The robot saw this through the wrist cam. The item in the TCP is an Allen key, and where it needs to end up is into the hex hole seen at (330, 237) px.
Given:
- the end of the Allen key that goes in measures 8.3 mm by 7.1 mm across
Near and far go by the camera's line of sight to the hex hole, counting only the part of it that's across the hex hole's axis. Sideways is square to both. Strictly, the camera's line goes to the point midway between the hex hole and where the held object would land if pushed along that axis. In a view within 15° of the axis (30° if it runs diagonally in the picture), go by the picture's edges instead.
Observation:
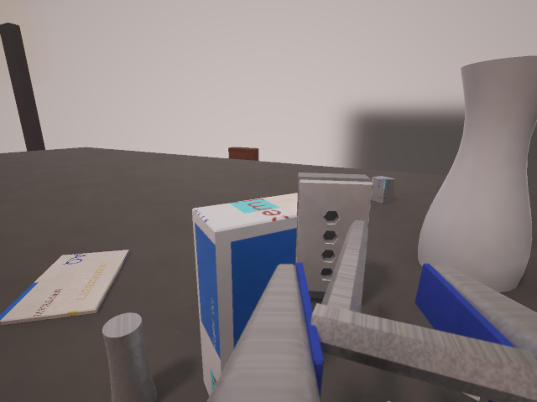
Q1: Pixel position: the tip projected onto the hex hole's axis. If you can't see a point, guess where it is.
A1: [335, 257]
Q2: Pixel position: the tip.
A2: [359, 227]
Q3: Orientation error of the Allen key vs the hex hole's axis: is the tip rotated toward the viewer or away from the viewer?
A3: away
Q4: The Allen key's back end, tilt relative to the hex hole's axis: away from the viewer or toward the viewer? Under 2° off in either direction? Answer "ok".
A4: toward
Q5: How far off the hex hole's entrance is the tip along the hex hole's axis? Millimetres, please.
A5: 24.5 mm
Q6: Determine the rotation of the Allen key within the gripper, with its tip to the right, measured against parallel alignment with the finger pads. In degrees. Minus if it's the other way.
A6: 21
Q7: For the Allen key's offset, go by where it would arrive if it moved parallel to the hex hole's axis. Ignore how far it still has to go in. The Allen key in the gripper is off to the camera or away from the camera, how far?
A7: To the camera, 10.5 mm.
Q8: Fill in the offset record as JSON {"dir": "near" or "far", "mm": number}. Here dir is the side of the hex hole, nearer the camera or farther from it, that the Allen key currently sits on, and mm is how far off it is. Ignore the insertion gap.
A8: {"dir": "near", "mm": 10.5}
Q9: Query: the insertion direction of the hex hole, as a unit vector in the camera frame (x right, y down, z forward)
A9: [0.11, -0.28, 0.96]
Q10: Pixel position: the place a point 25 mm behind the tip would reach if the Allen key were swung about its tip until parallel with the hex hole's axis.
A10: [372, 252]
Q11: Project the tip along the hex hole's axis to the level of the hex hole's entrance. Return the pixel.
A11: [349, 211]
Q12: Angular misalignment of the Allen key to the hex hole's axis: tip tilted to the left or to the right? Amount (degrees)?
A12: right, 11°
